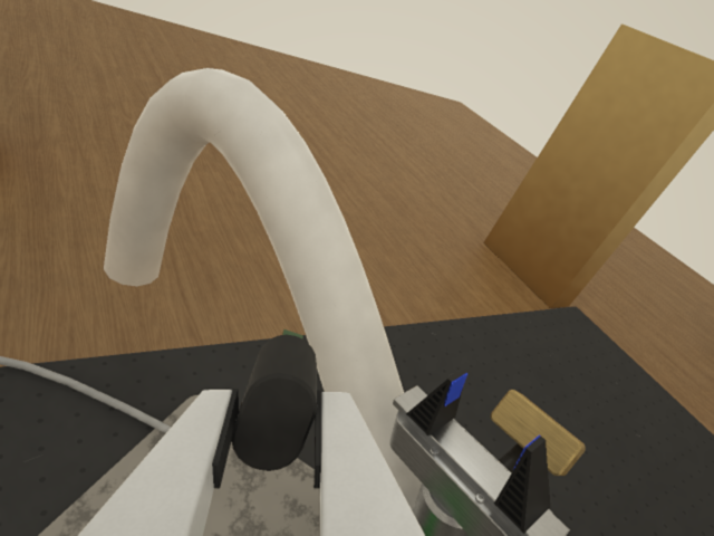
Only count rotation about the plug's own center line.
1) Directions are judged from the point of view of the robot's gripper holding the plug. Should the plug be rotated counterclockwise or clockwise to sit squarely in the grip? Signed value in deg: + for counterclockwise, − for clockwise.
18
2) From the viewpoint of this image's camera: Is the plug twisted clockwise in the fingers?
yes
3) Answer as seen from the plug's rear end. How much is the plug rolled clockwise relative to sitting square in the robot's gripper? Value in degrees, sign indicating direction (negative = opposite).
18
